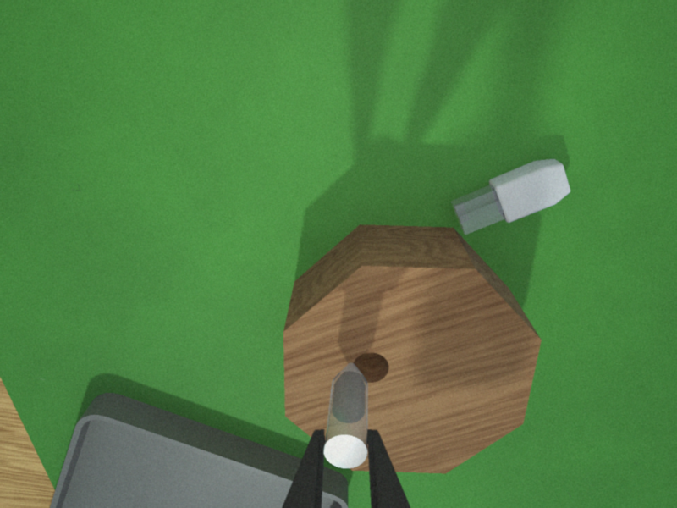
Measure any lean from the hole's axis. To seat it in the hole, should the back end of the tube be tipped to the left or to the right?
right
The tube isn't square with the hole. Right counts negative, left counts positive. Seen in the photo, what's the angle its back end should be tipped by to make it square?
-3°
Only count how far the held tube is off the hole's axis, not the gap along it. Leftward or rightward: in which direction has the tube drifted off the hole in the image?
Leftward
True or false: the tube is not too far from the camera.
True
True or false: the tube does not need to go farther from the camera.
False
